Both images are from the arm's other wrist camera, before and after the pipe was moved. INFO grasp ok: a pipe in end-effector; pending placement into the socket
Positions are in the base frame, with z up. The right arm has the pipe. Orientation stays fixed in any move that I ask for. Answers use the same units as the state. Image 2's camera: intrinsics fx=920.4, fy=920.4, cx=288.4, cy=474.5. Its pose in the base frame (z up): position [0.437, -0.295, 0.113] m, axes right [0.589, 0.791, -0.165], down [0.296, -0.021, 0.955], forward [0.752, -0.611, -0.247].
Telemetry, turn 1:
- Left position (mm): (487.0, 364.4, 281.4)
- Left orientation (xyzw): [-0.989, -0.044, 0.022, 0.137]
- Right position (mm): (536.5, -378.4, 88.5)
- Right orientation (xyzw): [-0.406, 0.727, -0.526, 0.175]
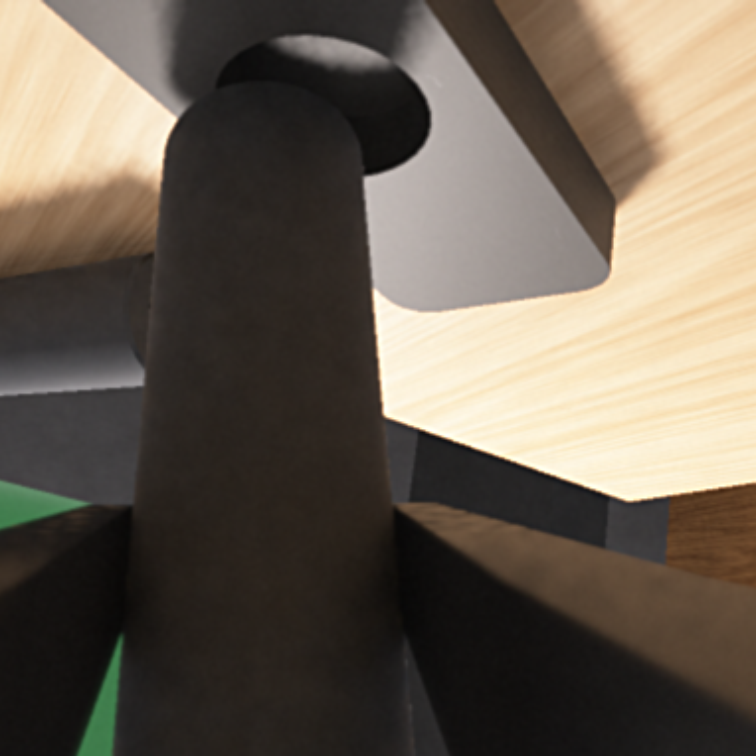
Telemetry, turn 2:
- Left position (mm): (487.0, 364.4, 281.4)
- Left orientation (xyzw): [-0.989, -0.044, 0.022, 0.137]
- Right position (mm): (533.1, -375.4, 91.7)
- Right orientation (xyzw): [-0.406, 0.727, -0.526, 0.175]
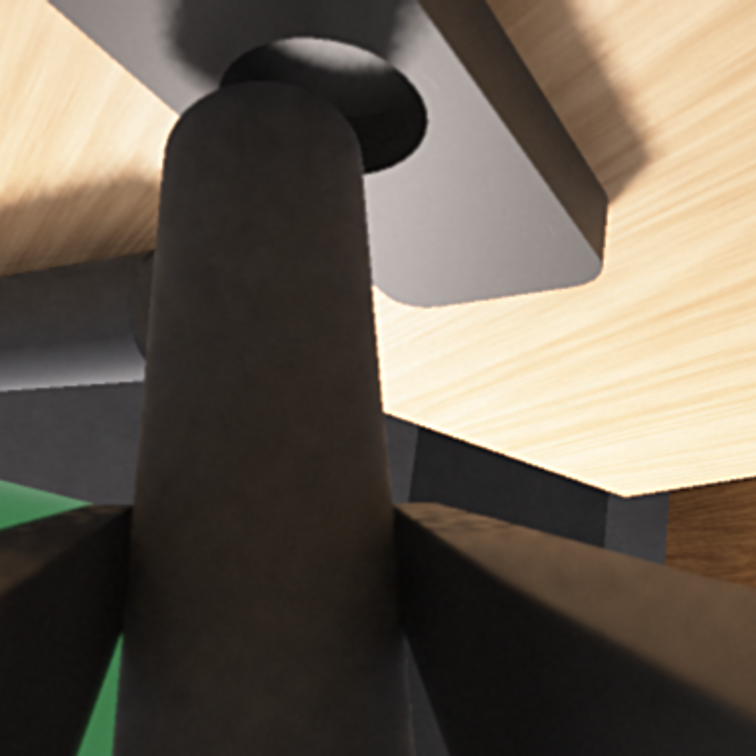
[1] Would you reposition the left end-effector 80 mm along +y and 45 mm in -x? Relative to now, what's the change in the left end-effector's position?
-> (-45.0, 80.0, 0.0)
